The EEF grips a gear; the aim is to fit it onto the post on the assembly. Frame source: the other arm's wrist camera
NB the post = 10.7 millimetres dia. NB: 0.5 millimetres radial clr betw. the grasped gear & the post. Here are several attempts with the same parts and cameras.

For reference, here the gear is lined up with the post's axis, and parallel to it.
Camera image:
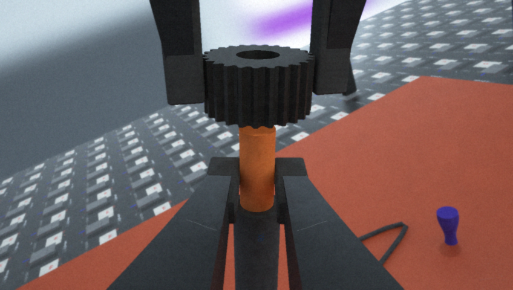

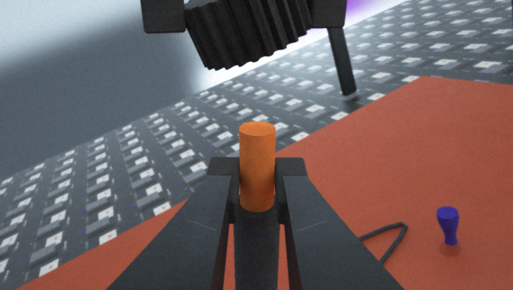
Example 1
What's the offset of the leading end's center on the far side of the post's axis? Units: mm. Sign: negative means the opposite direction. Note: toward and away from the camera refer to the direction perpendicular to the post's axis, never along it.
-0.3
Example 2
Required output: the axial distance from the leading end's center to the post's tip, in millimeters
24.1

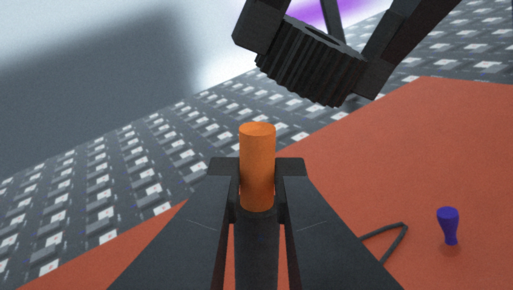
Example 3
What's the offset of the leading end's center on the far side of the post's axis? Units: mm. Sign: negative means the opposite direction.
12.0
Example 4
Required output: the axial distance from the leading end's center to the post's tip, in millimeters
10.7

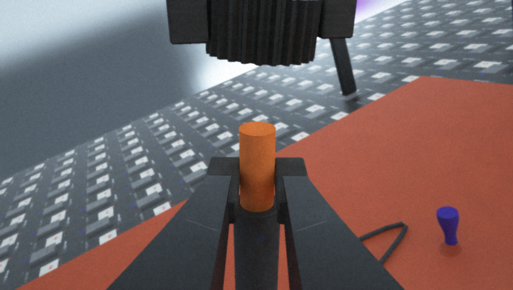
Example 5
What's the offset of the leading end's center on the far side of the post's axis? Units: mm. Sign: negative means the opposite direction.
4.3
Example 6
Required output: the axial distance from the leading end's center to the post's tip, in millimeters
20.4

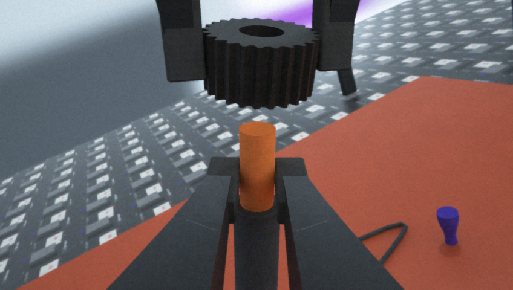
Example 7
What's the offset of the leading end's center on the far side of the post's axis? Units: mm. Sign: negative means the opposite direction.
0.3
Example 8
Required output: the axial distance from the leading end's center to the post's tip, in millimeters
12.5

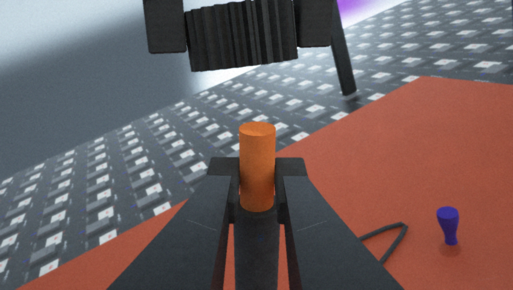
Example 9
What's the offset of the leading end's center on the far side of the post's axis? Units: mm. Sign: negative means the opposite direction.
4.2
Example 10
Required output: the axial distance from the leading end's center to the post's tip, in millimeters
17.4
